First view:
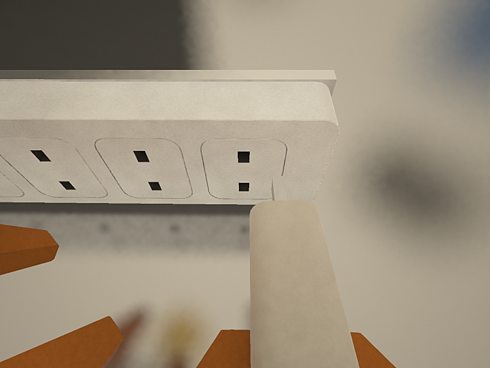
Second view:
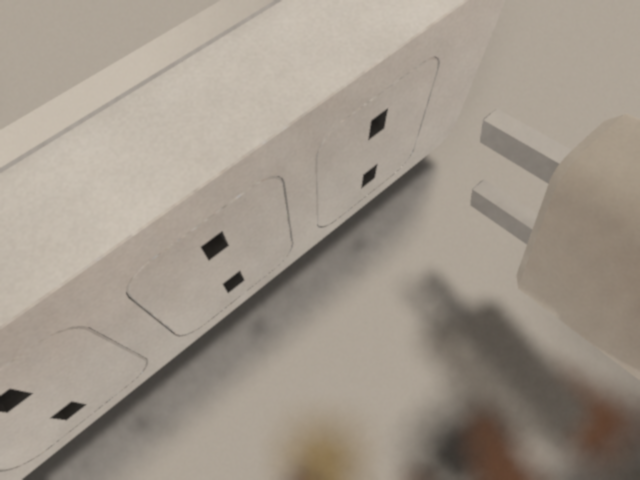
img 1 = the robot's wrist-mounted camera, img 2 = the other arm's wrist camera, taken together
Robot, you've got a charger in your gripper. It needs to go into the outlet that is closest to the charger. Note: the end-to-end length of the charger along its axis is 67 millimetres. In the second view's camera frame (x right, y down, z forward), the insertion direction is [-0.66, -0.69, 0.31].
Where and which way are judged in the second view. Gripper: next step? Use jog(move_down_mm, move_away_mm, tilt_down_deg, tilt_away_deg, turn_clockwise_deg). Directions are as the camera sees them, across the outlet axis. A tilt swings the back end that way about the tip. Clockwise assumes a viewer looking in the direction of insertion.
jog(14.4, -0.7, 7, 11, 1)
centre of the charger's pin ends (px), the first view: (275, 202)
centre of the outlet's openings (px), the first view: (243, 173)
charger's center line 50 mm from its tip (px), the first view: (289, 341)
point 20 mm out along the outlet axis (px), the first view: (243, 211)
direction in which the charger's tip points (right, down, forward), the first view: [0.02, -0.66, 0.75]
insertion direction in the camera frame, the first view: [0.02, -0.81, 0.58]
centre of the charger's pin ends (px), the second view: (480, 161)
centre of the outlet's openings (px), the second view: (373, 152)
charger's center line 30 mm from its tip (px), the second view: (608, 241)
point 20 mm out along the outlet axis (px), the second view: (434, 209)
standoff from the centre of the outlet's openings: 19.8 mm
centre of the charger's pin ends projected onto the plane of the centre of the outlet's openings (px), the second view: (415, 105)
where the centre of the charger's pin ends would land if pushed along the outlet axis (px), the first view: (273, 163)

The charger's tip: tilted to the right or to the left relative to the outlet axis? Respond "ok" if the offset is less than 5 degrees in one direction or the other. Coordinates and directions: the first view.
ok
